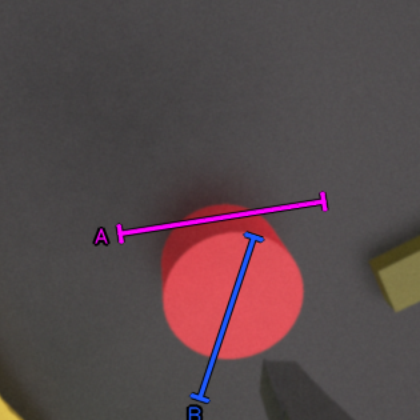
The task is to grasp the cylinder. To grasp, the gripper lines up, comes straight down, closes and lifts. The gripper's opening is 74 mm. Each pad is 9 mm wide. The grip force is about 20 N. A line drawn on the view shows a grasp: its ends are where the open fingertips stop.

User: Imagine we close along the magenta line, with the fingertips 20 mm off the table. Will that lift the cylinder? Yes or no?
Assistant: No
